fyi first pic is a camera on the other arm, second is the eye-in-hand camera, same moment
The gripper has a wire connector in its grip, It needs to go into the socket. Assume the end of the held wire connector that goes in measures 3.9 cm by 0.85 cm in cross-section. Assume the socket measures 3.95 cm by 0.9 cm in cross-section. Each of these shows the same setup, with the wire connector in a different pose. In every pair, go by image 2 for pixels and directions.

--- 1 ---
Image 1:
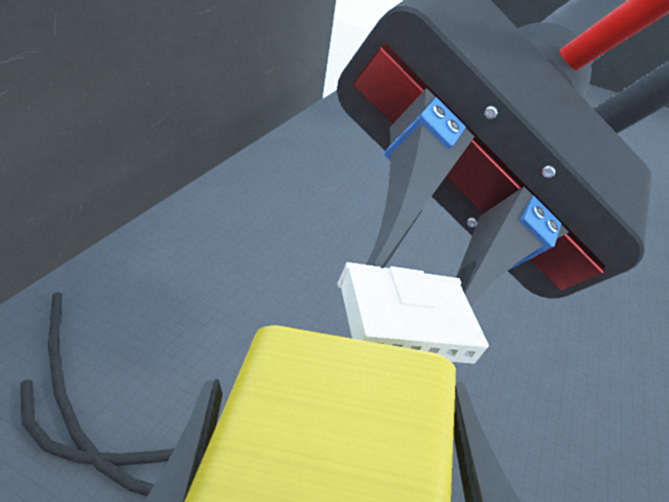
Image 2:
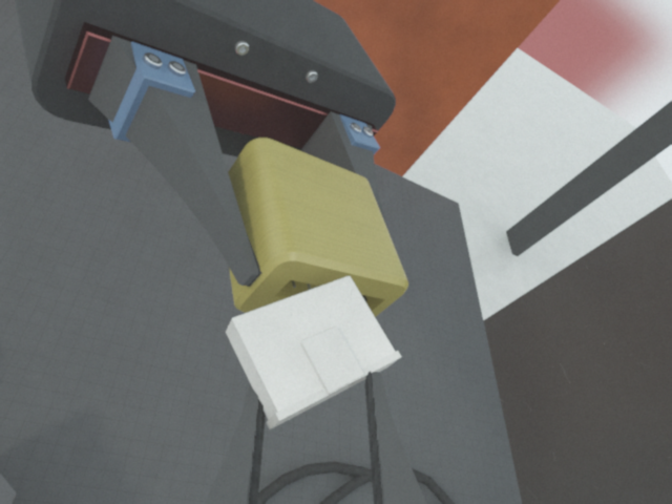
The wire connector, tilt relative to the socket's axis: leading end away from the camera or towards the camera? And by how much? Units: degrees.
15° towards
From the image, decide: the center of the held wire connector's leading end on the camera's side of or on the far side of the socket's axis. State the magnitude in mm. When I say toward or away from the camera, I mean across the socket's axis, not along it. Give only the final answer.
16.8 mm to the camera's side
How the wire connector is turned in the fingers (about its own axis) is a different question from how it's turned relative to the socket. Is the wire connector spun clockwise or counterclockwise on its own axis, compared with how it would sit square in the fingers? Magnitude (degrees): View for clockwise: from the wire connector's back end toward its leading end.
23° clockwise
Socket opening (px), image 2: (333, 298)
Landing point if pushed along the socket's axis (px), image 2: (285, 280)
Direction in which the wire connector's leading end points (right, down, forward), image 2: [-0.49, -0.82, 0.30]

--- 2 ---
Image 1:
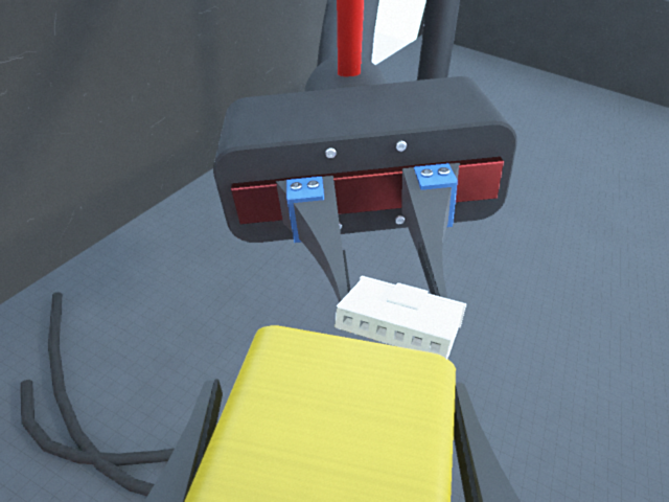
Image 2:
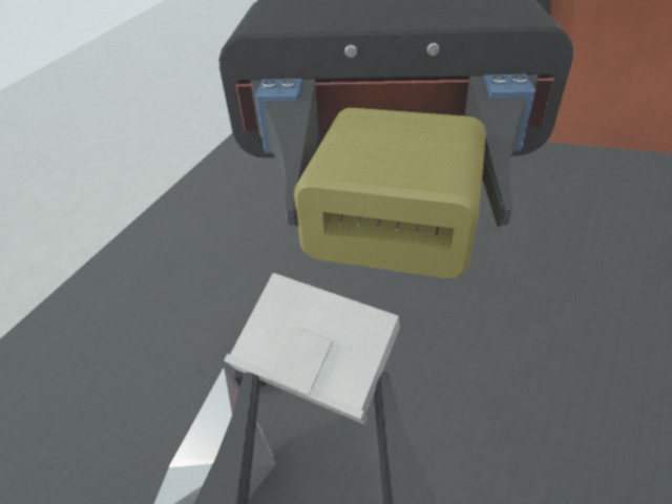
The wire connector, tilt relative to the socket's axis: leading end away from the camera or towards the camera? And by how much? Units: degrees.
24° towards
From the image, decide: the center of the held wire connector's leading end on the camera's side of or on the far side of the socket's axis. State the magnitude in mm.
11.6 mm to the far side
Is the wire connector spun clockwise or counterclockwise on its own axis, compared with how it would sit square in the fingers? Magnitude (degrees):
13° counterclockwise
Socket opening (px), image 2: (385, 231)
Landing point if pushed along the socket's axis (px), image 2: (353, 250)
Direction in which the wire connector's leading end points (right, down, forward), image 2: [0.40, -0.84, 0.36]

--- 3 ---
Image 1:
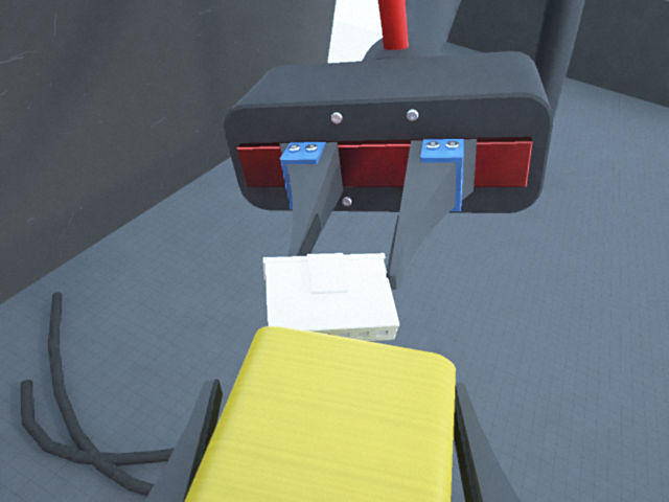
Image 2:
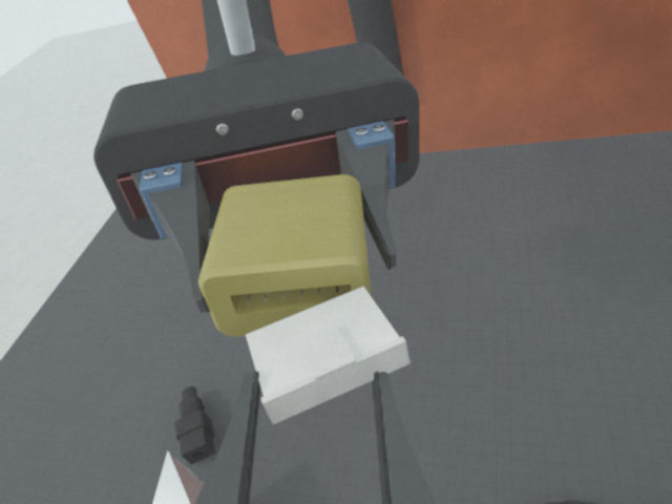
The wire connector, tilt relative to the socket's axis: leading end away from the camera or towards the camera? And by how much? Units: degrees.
11° away
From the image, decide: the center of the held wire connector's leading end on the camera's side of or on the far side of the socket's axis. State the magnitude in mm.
1.3 mm to the camera's side
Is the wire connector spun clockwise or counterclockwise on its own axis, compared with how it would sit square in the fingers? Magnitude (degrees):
15° counterclockwise
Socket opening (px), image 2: (292, 299)
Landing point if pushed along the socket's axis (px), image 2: (309, 297)
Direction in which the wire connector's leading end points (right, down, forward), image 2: [-0.34, -0.49, 0.80]

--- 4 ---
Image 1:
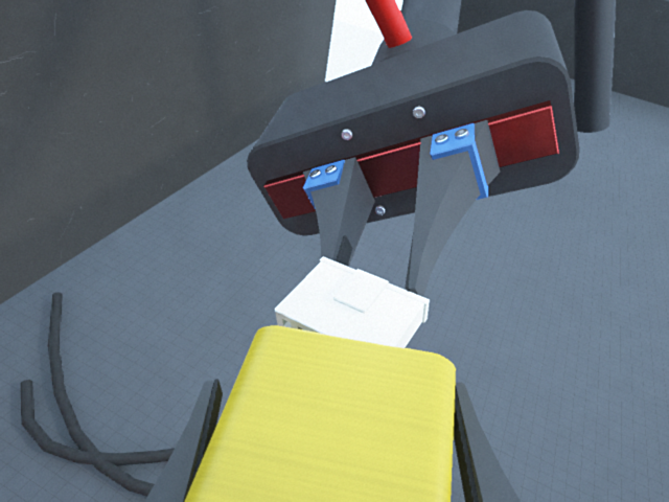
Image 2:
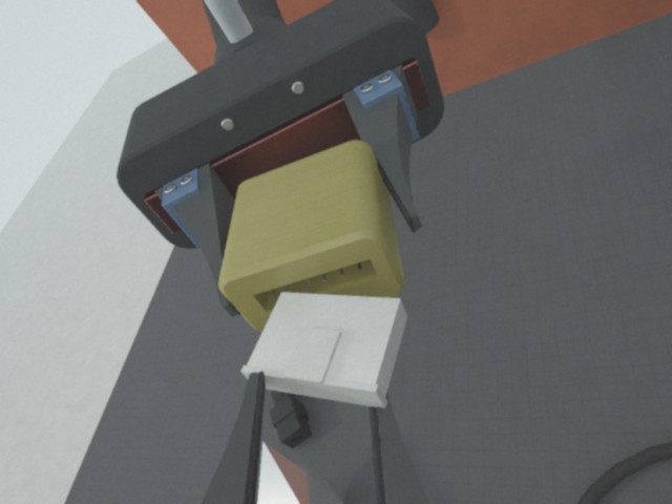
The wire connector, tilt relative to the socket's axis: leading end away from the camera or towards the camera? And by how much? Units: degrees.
8° towards
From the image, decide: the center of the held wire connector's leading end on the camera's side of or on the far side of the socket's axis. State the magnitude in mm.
1.2 mm to the camera's side
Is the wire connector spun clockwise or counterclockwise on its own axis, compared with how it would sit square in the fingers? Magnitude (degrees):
23° counterclockwise
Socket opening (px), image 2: (315, 286)
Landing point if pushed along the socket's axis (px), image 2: (341, 283)
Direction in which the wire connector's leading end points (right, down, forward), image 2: [0.31, -0.75, 0.58]

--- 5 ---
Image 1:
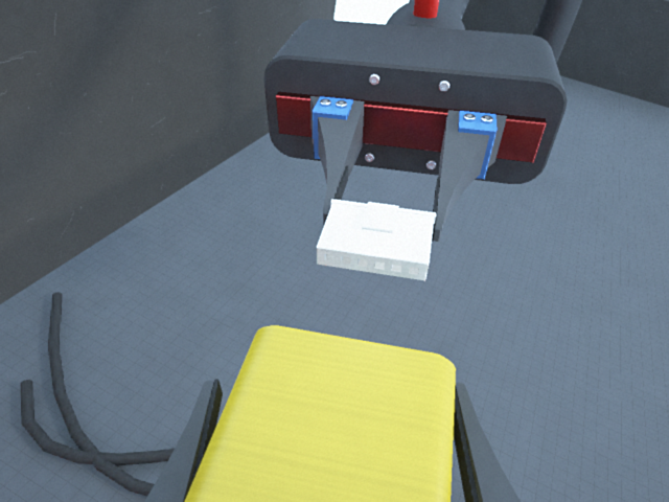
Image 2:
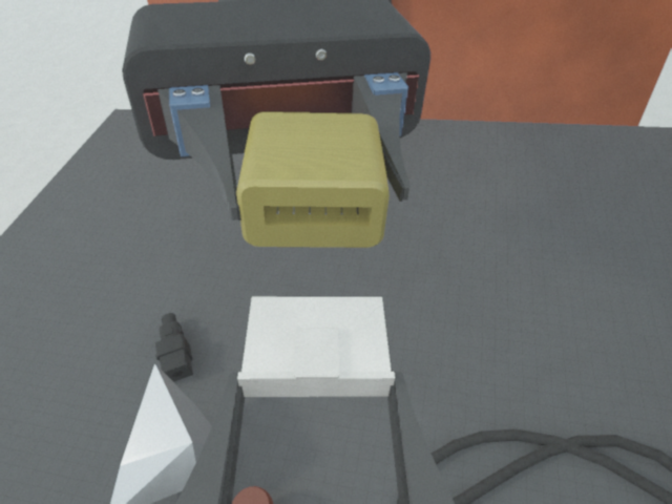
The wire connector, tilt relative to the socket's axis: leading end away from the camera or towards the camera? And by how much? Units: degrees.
0°
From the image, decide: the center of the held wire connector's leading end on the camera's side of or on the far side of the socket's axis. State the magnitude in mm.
0.0 mm
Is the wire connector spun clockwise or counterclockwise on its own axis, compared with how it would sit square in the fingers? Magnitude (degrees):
0°
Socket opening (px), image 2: (317, 216)
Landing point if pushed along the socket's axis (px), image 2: (317, 216)
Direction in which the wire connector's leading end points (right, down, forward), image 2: [-0.03, -0.70, 0.71]

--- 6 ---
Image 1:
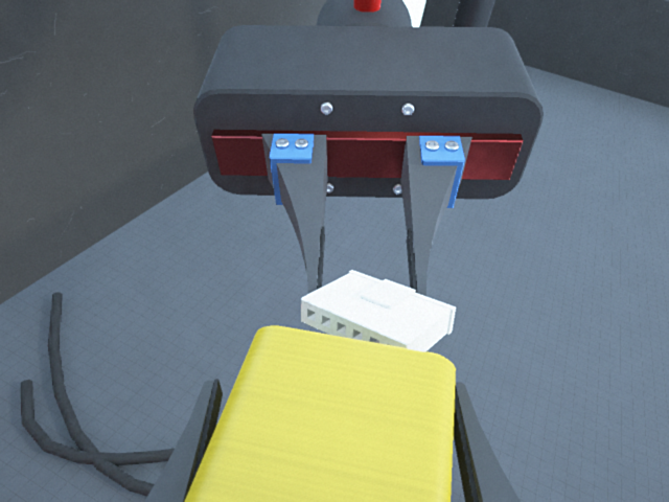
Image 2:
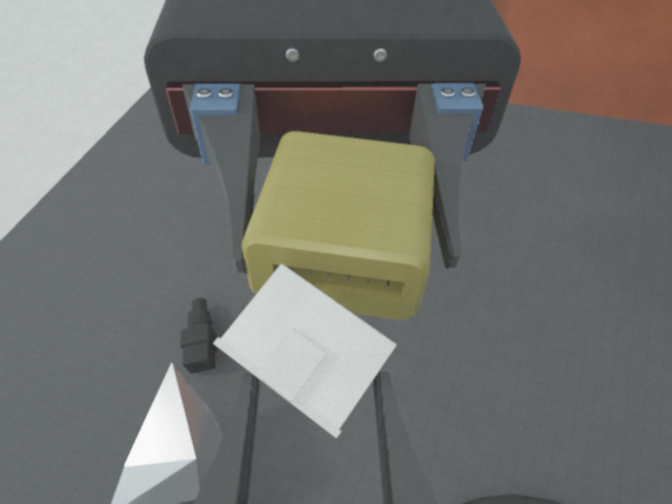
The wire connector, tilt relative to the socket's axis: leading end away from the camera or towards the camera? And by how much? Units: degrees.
21° towards
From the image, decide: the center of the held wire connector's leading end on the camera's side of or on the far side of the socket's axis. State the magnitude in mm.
2.7 mm to the camera's side
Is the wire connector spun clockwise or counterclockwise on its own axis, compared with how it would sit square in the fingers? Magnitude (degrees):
3° counterclockwise
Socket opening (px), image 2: (337, 282)
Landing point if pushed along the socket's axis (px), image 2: (342, 278)
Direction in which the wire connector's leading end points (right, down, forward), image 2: [0.59, -0.77, 0.27]
